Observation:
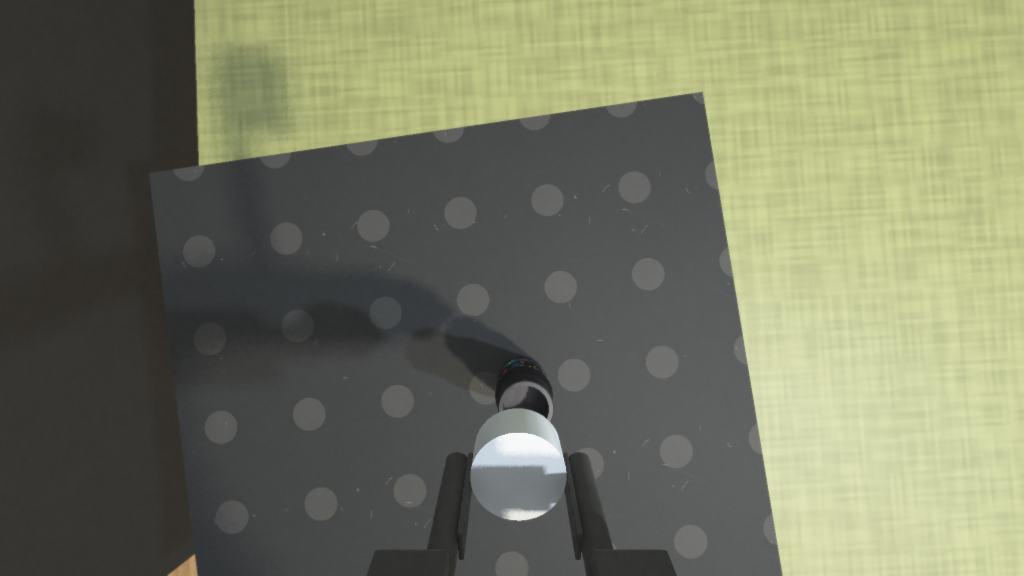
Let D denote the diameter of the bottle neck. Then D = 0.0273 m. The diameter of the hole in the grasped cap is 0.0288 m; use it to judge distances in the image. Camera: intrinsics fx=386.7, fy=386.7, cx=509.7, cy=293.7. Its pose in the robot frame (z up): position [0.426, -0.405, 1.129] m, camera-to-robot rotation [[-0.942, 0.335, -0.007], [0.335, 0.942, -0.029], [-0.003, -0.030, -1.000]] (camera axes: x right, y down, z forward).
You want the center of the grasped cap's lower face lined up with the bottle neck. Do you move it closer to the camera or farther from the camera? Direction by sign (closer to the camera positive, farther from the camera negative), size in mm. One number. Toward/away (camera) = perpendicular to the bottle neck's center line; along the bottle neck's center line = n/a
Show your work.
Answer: Leading end at (517, 447), bottle neck at (525, 409)
Gap along the axis ≈ 43.2 mm
Pushed straight on, it lands at (516, 415)
Its miss has a component of 4.9 px farther from the camera
Scale that way ≈ 2.09 px/mm
Offset = 4.9 / 2.09 = 2.3 mm
Answer: 2.3
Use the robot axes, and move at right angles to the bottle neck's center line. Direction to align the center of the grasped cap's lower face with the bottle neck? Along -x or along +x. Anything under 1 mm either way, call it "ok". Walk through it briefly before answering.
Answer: Move right ≈ 5.0 mm, along [-0.97, 0.25, 0.00]
Move farther from the camera ≈ -2.4 mm, along [0.25, 0.97, 0.00]
x: 5.0 × -0.97 + -2.4 × 0.25 = -5.4 mm
Answer: -x
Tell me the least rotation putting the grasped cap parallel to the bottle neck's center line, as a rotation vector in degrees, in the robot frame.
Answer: [11, -4, 0]
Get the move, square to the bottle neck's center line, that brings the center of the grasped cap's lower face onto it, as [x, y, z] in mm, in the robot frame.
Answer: [-5.4, -1.0, 0.0]
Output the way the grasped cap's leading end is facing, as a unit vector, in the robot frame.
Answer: [-0.06, -0.18, -0.98]
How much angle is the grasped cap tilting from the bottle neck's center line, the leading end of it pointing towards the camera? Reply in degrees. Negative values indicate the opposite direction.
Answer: 11
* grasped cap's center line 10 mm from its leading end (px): (518, 463)
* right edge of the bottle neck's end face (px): (552, 406)
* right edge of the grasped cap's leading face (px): (559, 444)
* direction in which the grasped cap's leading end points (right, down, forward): [0.00, -0.16, 0.99]
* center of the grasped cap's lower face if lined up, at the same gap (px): (530, 440)
